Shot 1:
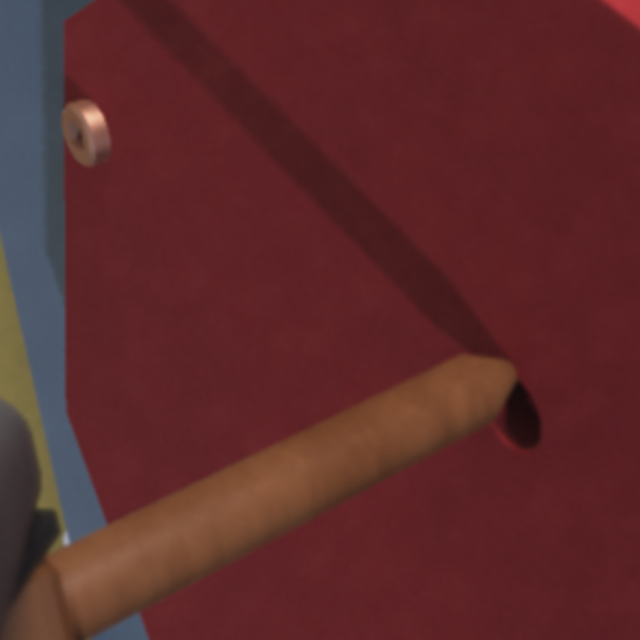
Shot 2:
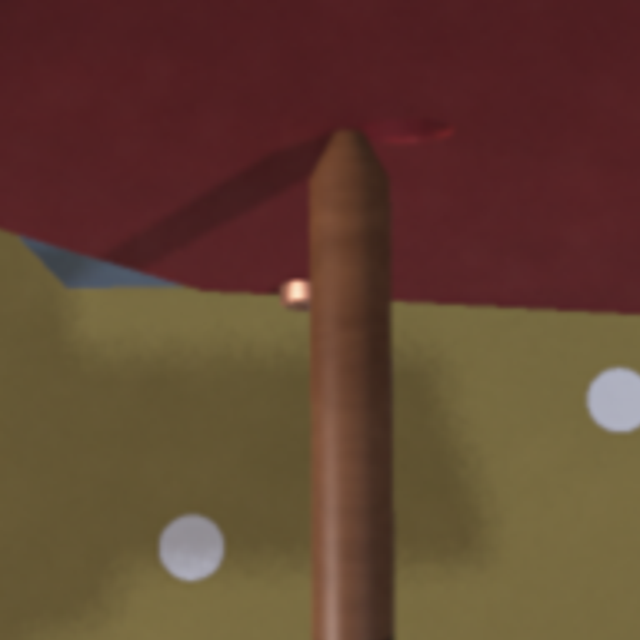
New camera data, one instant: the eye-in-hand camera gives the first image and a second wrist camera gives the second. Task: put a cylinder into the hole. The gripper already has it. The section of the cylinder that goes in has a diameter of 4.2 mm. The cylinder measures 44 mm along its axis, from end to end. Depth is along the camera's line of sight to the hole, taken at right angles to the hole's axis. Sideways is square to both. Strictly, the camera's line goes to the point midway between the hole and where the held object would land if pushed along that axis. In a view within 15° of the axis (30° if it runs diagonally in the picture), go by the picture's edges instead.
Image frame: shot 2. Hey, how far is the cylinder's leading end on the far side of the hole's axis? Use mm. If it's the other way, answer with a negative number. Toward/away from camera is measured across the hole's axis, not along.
-0.1

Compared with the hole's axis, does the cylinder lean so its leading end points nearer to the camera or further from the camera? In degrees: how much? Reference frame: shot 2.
0°
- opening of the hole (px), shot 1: x=511, y=412
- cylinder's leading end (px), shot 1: x=507, y=372
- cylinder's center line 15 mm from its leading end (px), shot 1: x=285, y=485
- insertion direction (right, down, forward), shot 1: [0.70, -0.29, 0.66]
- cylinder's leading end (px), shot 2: x=349, y=133
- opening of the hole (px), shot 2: x=402, y=130
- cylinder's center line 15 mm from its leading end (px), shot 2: x=352, y=416
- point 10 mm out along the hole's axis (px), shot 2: x=405, y=317
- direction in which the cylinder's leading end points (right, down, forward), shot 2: [-0.01, -0.99, 0.14]
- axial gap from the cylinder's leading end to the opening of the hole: 0.1 mm
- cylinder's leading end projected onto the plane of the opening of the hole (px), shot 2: x=349, y=130
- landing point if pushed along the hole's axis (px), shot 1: x=509, y=371

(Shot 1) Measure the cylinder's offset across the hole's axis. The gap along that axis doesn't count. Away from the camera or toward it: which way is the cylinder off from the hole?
toward

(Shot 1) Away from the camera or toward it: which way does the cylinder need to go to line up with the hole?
away
